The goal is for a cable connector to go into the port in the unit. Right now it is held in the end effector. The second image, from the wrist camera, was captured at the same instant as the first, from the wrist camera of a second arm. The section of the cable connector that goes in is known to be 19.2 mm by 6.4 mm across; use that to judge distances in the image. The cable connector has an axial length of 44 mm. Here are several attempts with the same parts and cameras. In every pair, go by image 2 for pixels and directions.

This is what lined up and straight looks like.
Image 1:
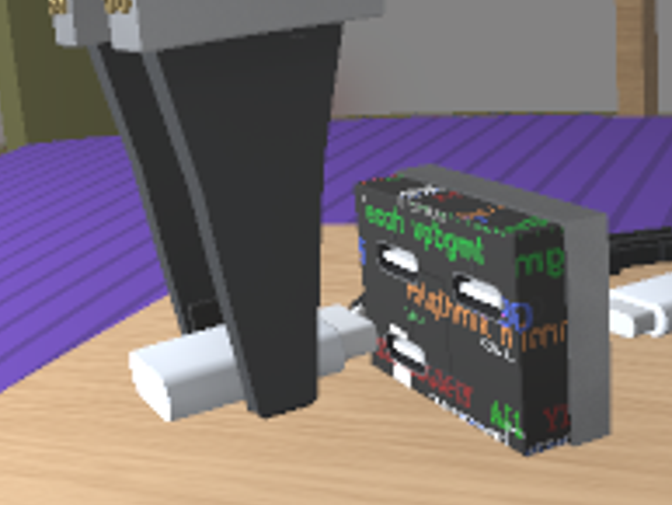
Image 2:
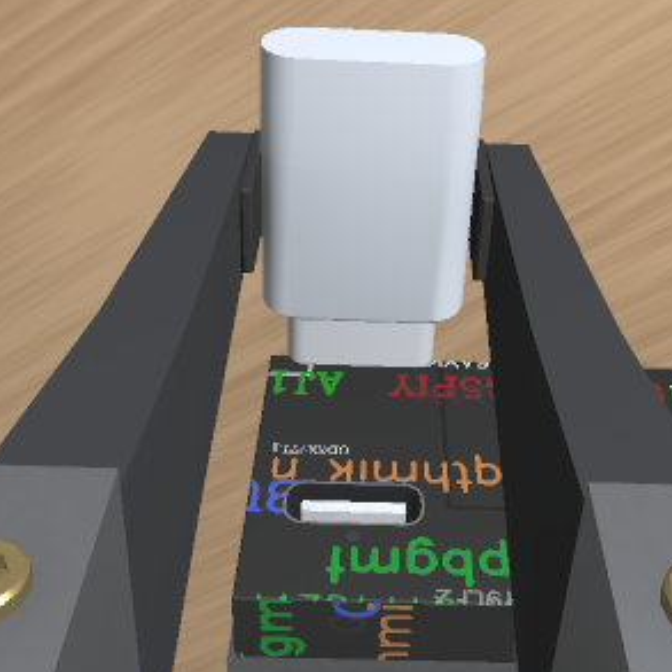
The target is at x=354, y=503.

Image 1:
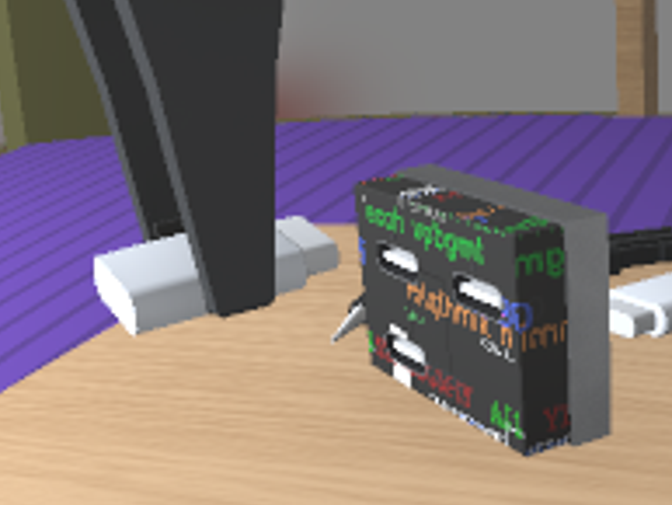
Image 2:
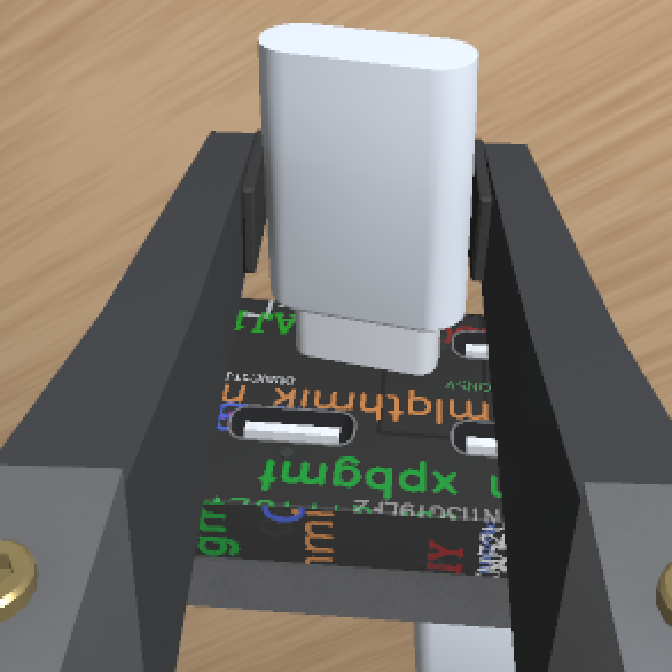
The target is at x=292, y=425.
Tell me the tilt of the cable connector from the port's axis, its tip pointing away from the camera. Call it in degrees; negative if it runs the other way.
0
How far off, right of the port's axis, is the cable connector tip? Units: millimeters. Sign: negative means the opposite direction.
11
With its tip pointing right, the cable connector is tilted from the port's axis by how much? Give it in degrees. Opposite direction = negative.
2
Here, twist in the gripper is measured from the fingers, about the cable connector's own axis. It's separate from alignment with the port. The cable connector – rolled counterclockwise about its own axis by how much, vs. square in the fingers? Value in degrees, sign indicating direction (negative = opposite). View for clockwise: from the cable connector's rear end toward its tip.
-14
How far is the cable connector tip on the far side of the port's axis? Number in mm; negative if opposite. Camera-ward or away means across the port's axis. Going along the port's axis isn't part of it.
-17
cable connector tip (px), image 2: x=367, y=351
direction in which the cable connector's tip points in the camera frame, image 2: [-0.02, 0.88, 0.47]

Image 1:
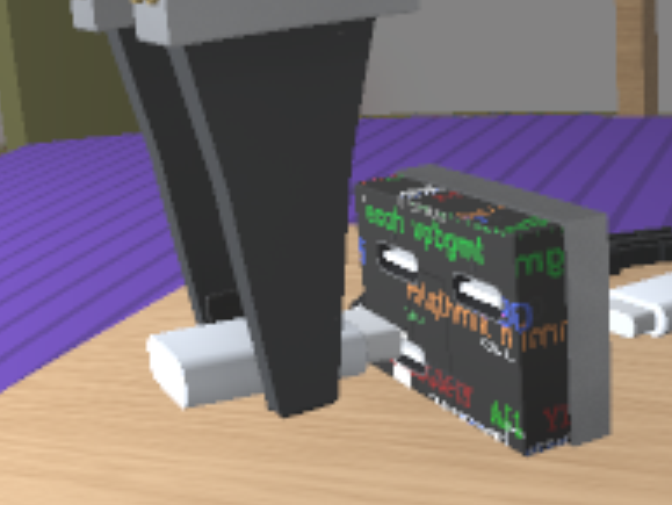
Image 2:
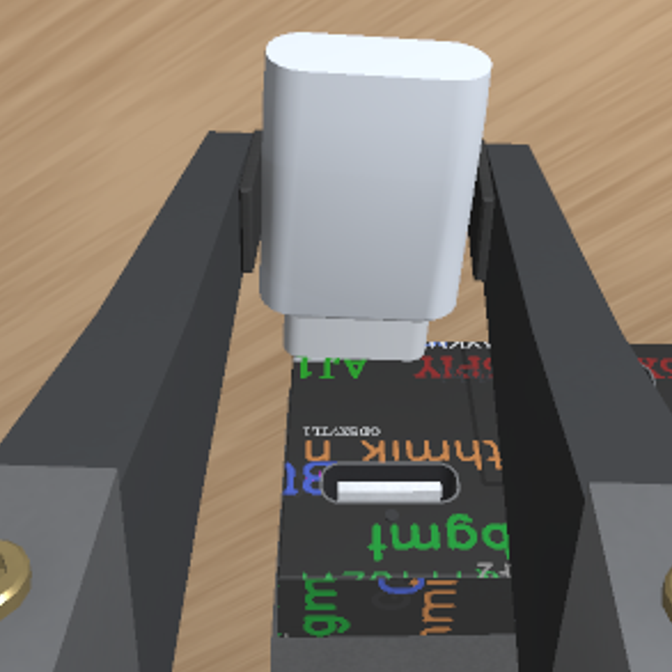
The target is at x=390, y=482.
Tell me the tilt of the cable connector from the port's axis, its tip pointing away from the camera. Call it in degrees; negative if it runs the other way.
5
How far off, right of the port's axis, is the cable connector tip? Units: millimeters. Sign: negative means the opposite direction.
-6
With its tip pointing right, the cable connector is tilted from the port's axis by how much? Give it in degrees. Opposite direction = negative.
-2
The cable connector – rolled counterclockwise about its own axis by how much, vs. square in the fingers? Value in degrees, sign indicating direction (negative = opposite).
2
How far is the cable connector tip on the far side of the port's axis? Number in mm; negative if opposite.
0
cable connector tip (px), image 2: x=354, y=343
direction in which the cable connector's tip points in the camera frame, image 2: [-0.09, 0.84, 0.54]

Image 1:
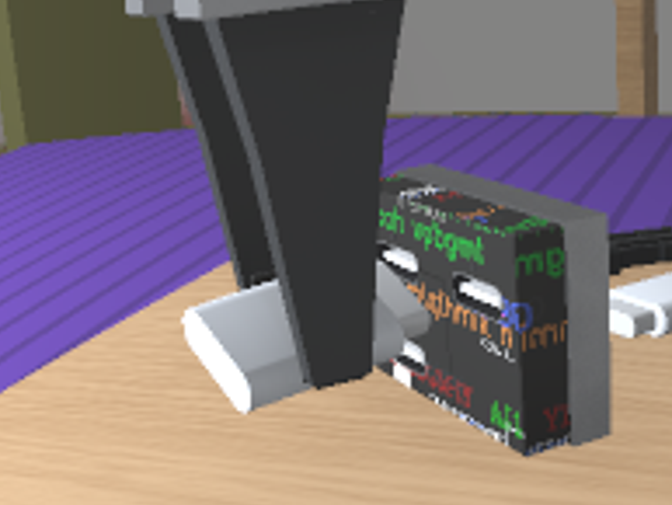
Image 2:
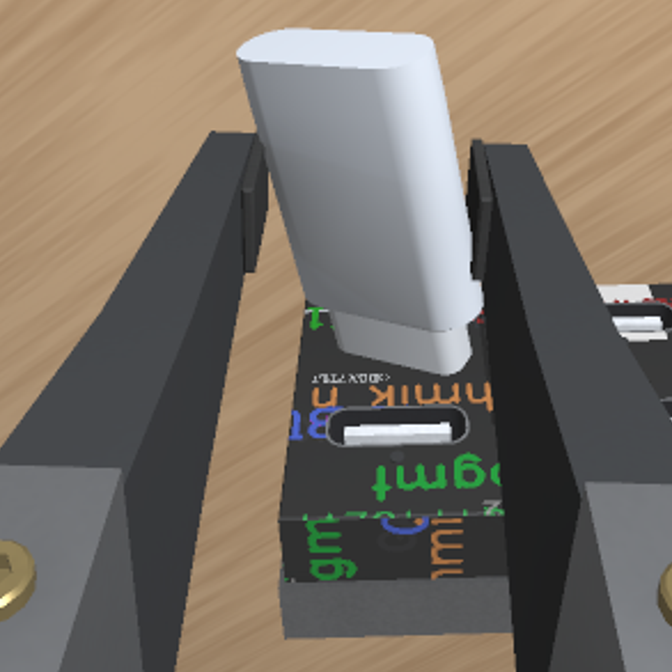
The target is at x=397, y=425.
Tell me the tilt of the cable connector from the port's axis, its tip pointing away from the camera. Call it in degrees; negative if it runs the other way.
0
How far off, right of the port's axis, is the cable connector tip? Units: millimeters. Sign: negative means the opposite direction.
1
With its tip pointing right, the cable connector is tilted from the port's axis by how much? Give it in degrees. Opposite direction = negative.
9
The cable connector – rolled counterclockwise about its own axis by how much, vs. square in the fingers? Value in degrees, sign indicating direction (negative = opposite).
-30
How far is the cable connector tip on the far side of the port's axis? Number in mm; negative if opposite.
-4
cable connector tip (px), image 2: x=403, y=348
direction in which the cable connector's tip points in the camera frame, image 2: [0.18, 0.87, 0.46]

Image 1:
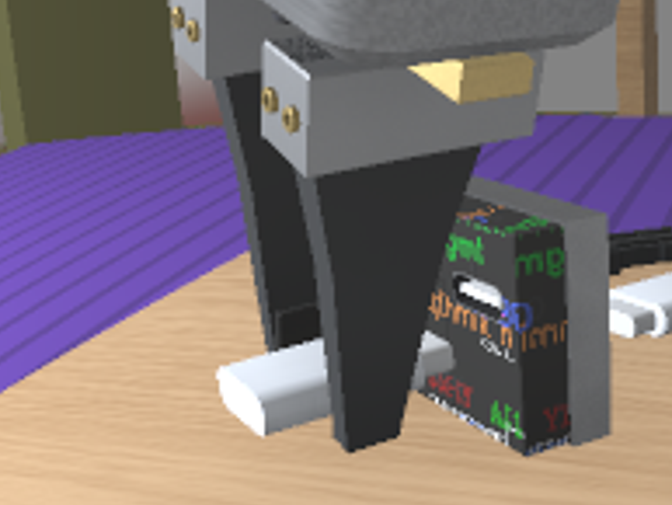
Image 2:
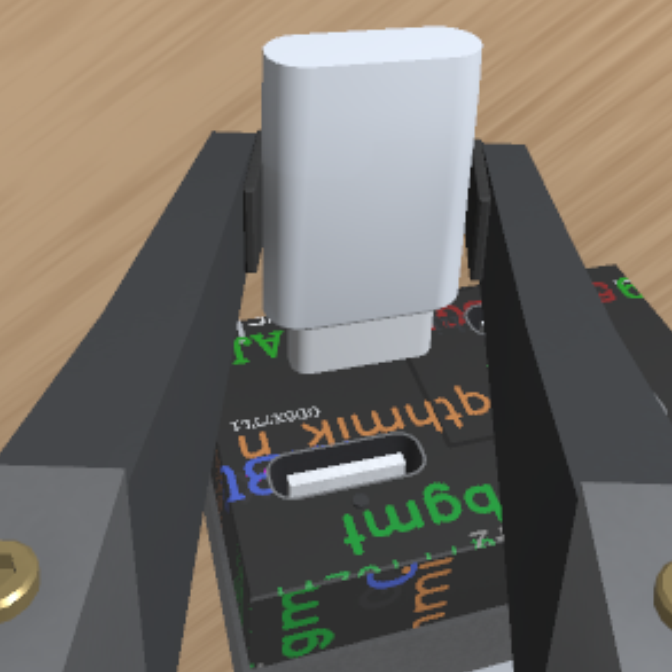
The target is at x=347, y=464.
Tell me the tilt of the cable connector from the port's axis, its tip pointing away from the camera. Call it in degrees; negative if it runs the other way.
0
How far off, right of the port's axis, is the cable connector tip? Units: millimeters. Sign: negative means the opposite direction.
1
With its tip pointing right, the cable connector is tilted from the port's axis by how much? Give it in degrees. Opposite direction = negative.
0
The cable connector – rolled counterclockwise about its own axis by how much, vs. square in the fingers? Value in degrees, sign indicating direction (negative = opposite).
17
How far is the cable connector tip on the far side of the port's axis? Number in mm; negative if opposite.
11
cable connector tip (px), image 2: x=359, y=350
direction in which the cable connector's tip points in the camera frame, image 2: [-0.06, 0.88, 0.47]
